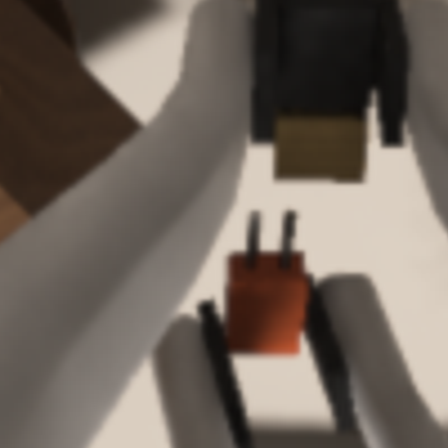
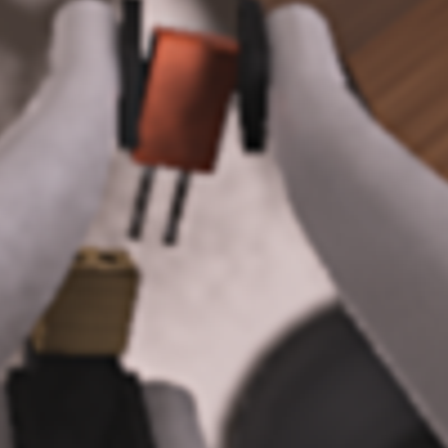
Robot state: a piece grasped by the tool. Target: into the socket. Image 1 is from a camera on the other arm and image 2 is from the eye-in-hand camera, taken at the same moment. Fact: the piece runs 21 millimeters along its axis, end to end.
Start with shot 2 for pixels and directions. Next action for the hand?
Tilt the piece's back end 2° left and 2° toward the camera, pivoting on its tip. Roll it 5° counterclockwise, as seen from its back end. Move the piece 5 mm left and 2 mm away from the camera. Then guide it straight in.
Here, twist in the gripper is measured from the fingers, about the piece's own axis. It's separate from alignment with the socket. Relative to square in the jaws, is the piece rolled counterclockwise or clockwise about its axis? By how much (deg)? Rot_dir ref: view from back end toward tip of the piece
Can't tell exactly from this view: somewhere between 7° clockwise and 22° counterclockwise. I'd look again from closer, or from another side.
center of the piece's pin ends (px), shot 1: [272, 214]
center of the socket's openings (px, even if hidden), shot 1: [318, 164]
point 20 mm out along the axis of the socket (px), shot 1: [311, 296]
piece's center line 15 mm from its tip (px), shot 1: [263, 309]
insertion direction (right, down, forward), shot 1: [0.01, -0.76, -0.65]
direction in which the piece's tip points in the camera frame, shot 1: [0.06, -0.74, -0.67]
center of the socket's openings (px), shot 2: [91, 257]
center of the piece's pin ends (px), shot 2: [151, 241]
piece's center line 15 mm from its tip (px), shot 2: [185, 92]
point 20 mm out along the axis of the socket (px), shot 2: [125, 62]
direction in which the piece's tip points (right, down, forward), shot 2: [-0.20, 0.95, 0.23]
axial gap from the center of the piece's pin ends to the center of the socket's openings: 4 mm
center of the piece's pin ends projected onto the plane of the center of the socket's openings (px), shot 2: [145, 275]
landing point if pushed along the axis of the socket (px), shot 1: [273, 189]
